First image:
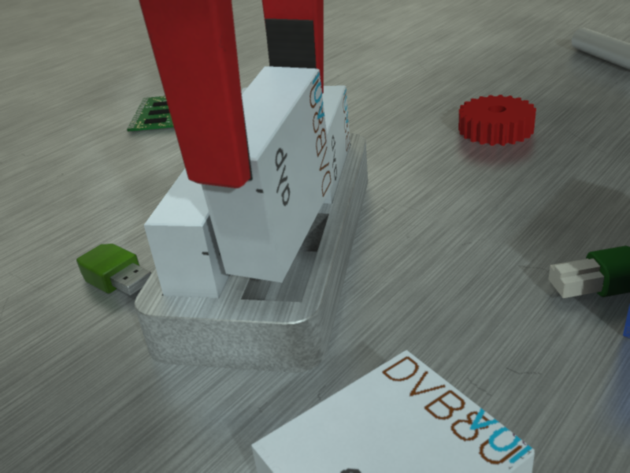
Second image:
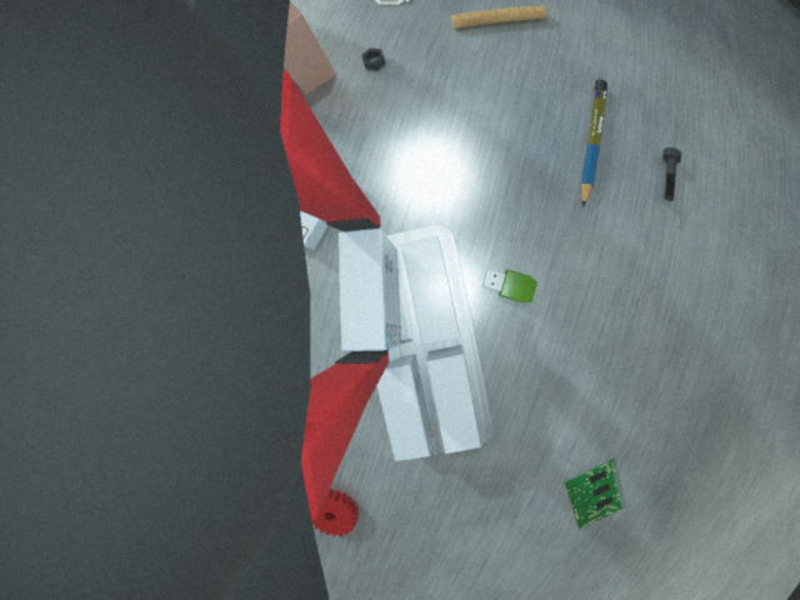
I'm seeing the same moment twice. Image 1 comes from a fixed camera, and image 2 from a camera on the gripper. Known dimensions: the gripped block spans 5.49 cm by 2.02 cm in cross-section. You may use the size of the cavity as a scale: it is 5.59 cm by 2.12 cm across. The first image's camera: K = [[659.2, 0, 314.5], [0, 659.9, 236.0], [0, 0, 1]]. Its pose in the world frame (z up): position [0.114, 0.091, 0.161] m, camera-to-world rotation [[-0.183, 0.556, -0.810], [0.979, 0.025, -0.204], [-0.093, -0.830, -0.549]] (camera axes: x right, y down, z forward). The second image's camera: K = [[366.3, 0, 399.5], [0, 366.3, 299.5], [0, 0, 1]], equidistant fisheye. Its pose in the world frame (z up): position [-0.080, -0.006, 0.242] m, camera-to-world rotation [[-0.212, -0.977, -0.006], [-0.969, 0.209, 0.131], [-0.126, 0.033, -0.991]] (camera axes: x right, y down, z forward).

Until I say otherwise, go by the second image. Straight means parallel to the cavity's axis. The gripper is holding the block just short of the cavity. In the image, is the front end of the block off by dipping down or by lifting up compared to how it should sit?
down

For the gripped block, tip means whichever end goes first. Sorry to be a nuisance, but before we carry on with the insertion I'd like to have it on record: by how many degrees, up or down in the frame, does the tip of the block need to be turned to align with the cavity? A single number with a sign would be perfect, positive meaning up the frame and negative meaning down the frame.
+6.6°

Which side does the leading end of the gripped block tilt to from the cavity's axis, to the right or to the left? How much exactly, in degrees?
1.4° right

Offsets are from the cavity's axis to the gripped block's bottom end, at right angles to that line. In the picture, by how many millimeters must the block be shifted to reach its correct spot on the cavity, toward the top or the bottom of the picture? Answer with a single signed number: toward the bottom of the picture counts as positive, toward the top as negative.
+1.4 mm

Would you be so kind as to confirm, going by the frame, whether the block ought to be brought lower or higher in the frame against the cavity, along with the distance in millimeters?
Lower, 1.4 mm

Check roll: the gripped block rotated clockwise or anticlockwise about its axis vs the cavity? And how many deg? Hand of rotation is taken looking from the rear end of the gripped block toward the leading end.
8.9° clockwise

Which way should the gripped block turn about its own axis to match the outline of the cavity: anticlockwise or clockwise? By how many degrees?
8.9° anticlockwise

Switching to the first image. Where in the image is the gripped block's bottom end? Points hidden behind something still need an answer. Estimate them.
(283, 226)

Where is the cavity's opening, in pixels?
(288, 252)

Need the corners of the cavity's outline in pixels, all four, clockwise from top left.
(278, 212), (329, 213), (301, 302), (240, 299)

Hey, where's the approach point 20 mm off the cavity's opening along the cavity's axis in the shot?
(282, 206)

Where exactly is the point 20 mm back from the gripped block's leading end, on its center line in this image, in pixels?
(274, 181)

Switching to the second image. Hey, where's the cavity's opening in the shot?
(386, 300)

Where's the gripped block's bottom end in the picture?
(382, 298)

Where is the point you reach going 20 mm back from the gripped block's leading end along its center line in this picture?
(374, 295)

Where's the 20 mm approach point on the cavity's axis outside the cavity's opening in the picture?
(380, 301)

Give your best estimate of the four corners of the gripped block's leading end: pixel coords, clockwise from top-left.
(364, 254), (396, 251), (400, 344), (368, 346)

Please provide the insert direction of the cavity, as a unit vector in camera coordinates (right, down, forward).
[0.13, -0.03, 0.99]

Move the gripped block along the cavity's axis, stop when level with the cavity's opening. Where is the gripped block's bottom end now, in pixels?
(385, 297)

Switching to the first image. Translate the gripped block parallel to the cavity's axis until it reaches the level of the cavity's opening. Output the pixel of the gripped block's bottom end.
(287, 255)

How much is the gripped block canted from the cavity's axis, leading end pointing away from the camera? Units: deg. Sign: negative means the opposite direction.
6.5

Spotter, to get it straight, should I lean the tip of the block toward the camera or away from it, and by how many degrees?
Toward the camera, 6.5°

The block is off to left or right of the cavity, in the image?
Left

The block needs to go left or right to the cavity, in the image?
Right
